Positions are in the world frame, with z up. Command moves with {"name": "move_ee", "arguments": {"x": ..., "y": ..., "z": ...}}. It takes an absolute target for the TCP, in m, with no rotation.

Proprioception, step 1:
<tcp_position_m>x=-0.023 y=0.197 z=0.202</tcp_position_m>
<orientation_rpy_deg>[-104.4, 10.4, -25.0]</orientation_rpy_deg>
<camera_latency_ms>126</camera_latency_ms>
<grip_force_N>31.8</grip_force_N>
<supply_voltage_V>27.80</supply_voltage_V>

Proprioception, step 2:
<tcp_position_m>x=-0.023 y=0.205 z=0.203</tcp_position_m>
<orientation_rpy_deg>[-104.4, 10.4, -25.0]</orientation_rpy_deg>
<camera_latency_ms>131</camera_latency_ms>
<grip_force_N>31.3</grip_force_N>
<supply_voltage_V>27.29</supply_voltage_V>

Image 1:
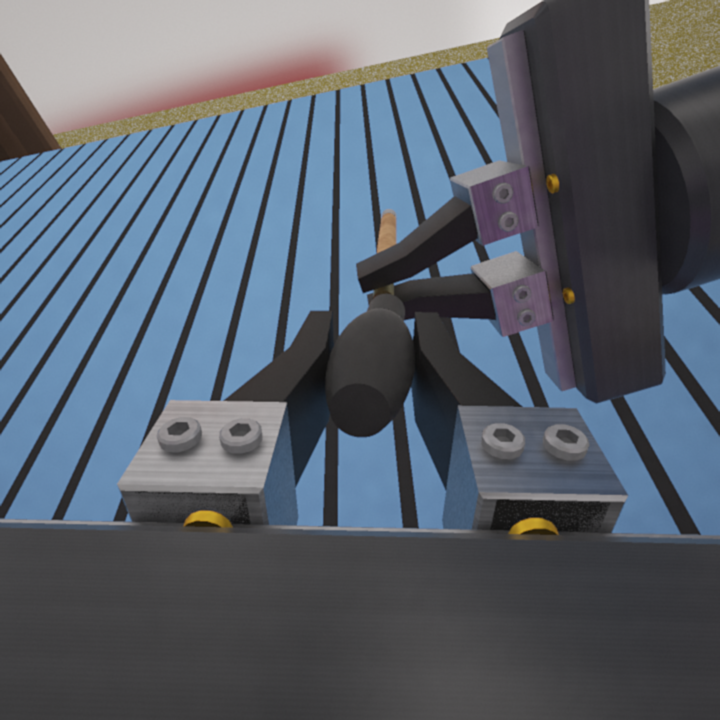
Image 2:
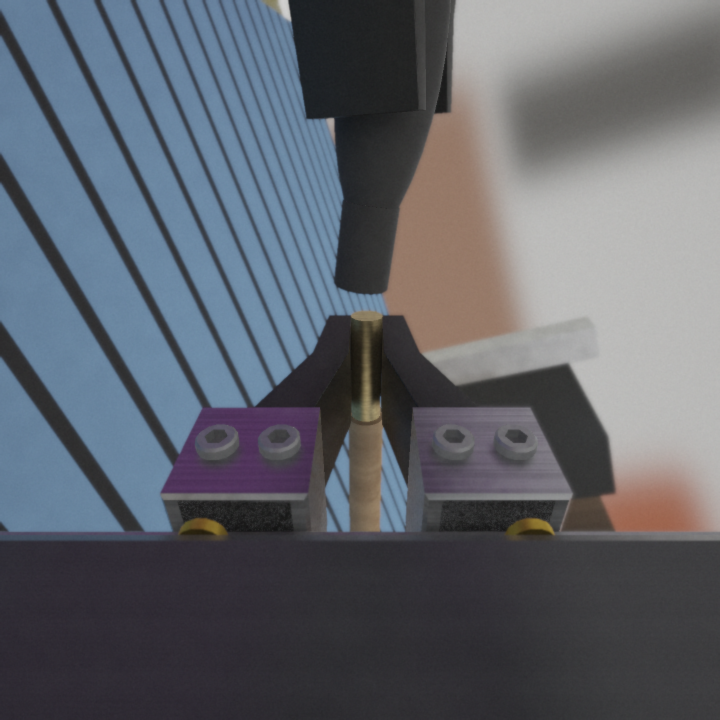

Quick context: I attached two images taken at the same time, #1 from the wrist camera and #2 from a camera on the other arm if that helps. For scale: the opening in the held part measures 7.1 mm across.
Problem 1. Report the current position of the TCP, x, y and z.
x=-0.023 y=0.205 z=0.203

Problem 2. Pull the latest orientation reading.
[-104.4, 10.4, -25.0]

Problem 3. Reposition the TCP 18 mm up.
{"name": "move_ee", "arguments": {"x": -0.023, "y": 0.205, "z": 0.221}}

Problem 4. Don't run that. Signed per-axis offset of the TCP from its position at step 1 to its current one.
x=0.000 y=0.008 z=0.001
